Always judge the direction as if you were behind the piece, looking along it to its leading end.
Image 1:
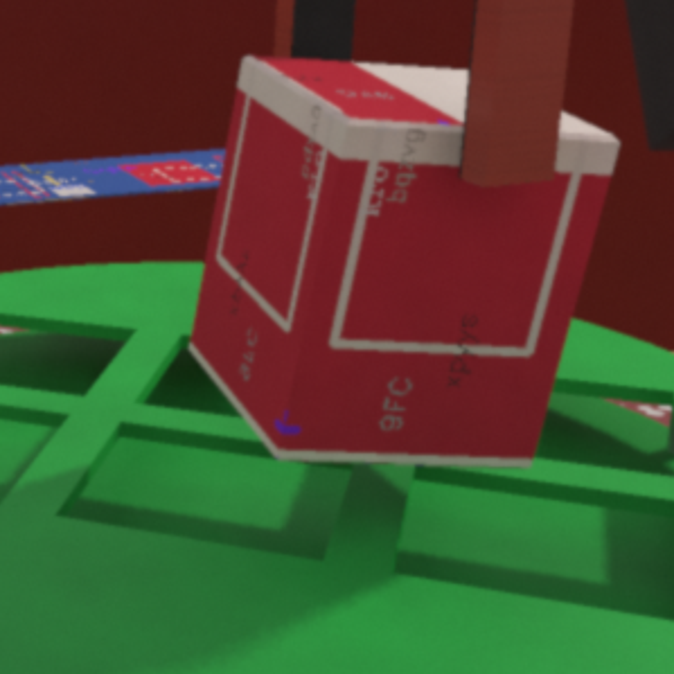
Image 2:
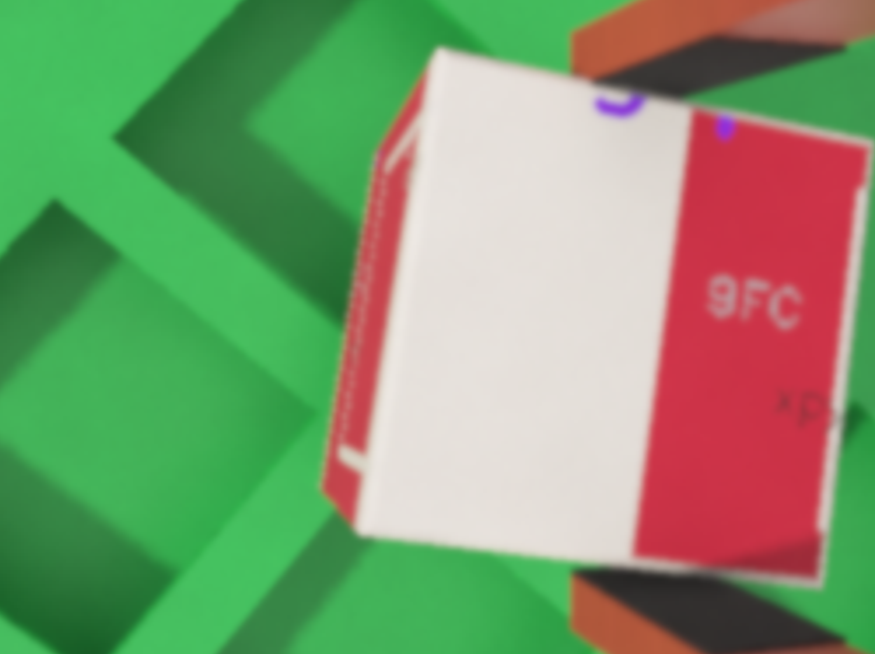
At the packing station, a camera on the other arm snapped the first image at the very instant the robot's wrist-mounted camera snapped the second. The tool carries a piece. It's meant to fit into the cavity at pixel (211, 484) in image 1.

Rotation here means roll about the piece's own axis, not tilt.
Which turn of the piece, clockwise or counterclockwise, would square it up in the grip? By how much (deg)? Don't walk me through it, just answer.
Counterclockwise, 10°

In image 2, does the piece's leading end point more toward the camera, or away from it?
Away
